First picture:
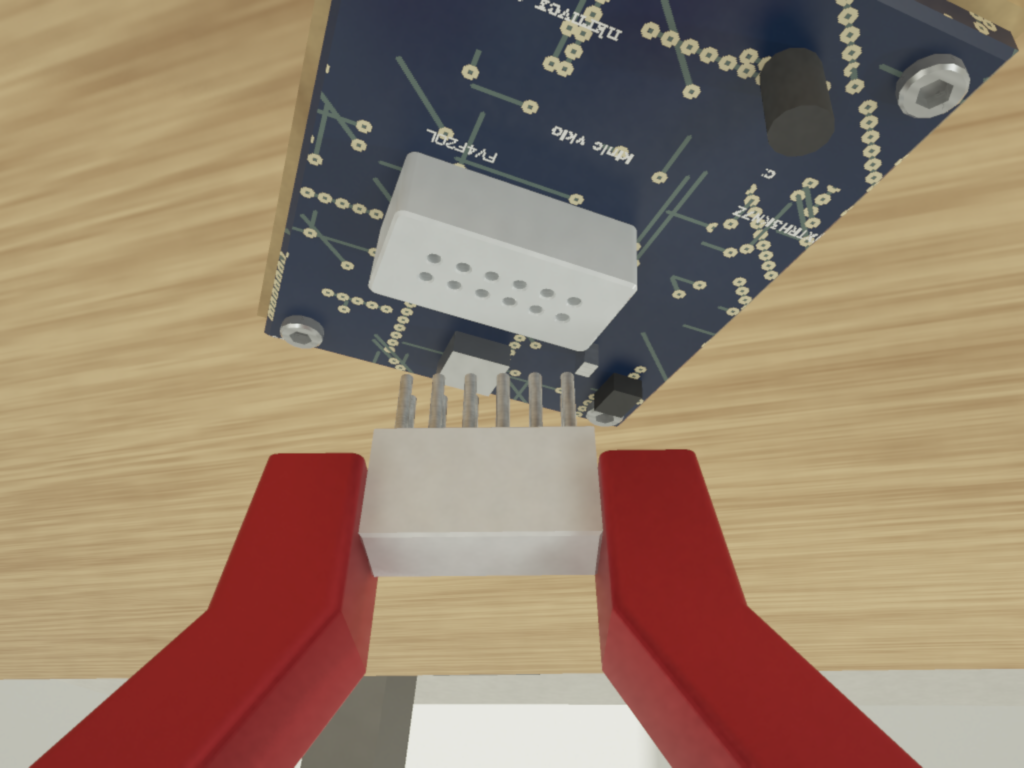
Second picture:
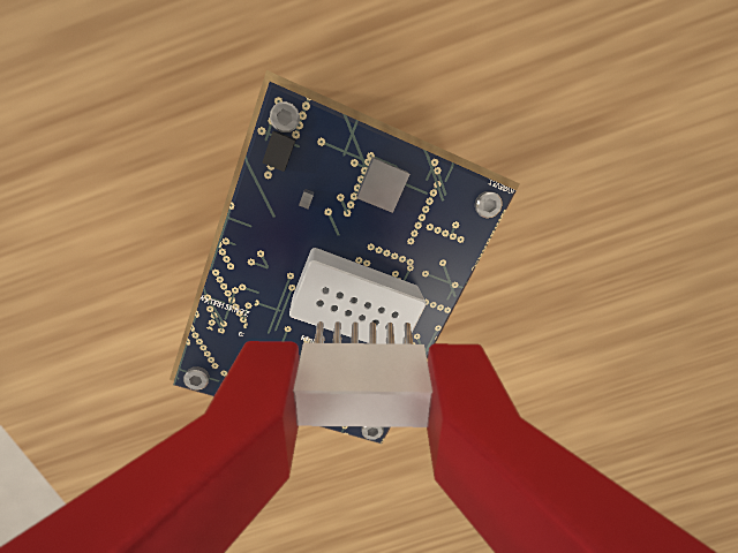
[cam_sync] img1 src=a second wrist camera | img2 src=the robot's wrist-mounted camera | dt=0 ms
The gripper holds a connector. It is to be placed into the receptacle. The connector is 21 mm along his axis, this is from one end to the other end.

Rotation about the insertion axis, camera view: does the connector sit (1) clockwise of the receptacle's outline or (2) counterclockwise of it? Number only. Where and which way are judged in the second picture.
2
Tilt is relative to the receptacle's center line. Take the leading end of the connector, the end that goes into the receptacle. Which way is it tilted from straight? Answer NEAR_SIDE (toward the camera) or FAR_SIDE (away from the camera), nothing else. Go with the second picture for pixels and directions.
NEAR_SIDE
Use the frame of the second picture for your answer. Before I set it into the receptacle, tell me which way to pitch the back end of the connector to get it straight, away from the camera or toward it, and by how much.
Toward the camera by 8°
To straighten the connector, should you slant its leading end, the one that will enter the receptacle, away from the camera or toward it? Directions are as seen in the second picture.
away
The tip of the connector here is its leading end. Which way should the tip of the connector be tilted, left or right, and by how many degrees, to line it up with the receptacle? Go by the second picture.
Left, 5 degrees
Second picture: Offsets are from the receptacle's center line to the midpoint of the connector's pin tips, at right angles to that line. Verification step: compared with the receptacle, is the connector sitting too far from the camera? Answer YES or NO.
NO
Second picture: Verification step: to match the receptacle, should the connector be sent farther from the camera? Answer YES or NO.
YES
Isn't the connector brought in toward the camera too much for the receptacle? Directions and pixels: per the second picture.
Yes
